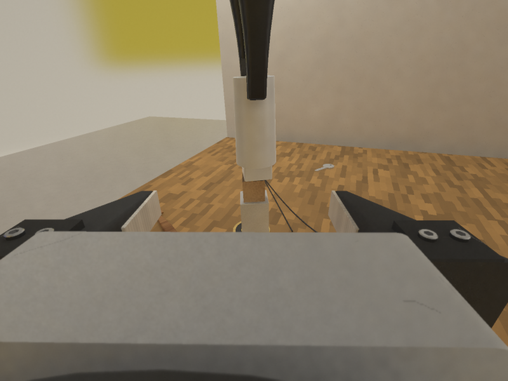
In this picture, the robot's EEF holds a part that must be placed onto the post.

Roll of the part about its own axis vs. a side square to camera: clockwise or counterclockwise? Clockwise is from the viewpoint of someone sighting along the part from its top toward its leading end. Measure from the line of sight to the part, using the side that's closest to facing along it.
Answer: counterclockwise
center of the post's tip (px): (253, 176)
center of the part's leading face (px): (256, 175)
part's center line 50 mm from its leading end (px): (254, 114)
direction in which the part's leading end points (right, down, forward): [0.03, 0.89, 0.46]
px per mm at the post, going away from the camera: 0.5
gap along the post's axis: 1.2 mm
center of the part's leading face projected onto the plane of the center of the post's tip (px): (256, 176)
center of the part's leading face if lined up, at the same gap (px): (253, 175)
